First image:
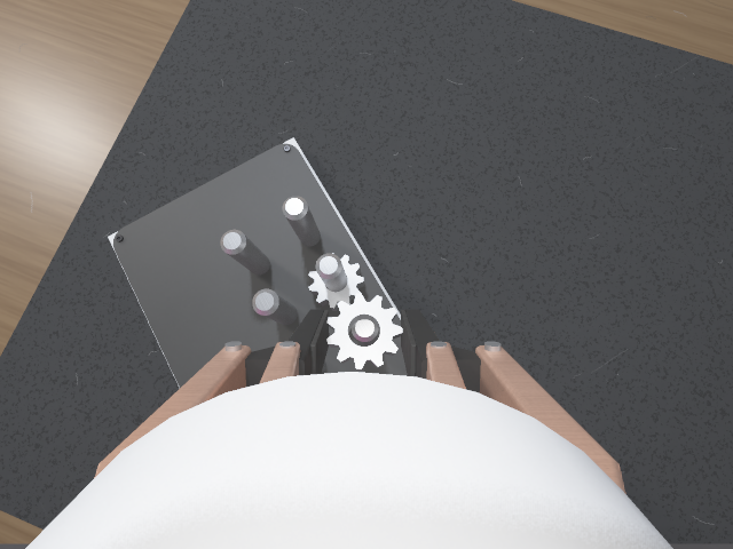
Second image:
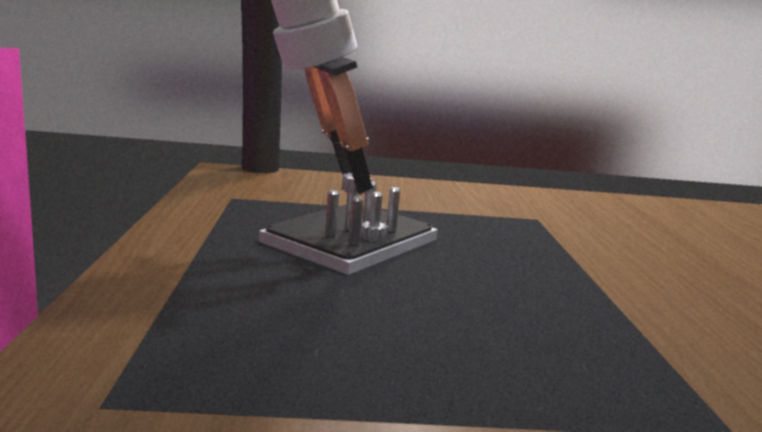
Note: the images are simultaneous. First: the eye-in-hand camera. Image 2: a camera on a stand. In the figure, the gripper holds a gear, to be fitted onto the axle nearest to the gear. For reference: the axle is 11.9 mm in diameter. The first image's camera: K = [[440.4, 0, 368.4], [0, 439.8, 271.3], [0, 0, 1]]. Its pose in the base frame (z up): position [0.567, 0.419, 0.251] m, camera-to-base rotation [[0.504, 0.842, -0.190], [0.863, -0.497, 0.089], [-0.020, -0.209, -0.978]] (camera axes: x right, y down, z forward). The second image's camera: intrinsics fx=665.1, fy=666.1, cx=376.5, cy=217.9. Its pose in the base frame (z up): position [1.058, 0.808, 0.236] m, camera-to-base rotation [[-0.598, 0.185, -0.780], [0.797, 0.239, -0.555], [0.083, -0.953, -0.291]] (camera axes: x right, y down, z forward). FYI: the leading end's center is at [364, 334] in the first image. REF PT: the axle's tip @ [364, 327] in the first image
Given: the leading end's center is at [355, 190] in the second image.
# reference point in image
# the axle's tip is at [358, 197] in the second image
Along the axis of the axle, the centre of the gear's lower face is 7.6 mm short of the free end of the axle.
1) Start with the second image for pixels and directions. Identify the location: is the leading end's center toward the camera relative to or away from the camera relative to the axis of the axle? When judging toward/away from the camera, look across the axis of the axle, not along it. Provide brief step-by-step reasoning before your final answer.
Leading end at [355, 190], axle at [358, 197]
Gap along the axis ≈ 7.6 mm
Pushed straight on, it lands at [354, 198]
Its miss has a component of 0.4 px toward the camera
Scale that way ≈ 0.27 px/mm
Offset = 0.4 / 0.27 = 1.5 mm
=> toward

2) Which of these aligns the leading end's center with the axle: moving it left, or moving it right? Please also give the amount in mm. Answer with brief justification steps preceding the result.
Leading end at [355, 190], axle at [358, 197]
Gap along the axis ≈ 7.6 mm
Pushed straight on, it lands at [354, 198]
Its miss has a component of 3.2 px left
Scale that way ≈ 1.01 px/mm
Offset = 3.2 / 1.01 = 3.2 mm
=> right, 3.2 mm
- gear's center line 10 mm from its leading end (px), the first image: [364, 331]
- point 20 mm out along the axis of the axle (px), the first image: [363, 323]
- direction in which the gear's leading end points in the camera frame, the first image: [0.00, 0.25, 0.97]
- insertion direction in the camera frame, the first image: [0.02, 0.21, 0.98]
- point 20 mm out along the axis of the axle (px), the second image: [359, 178]
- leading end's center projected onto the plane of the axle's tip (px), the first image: [364, 335]

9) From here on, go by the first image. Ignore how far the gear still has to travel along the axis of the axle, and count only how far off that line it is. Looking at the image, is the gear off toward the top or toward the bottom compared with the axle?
It's off toward the bottom of the image.

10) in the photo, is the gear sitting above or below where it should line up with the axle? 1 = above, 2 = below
2
